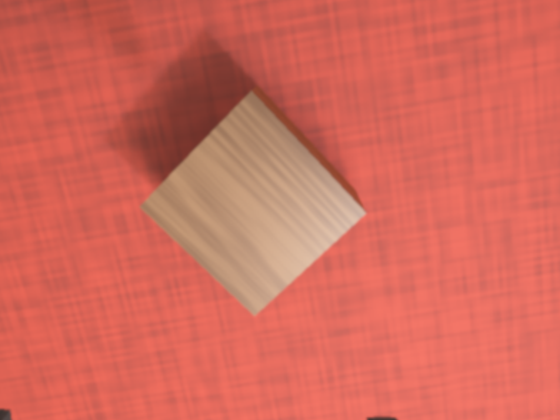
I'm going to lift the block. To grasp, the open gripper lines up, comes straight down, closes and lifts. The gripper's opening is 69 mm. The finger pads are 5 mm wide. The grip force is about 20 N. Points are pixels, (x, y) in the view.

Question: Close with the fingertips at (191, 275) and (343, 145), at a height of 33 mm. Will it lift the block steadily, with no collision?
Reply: Yes
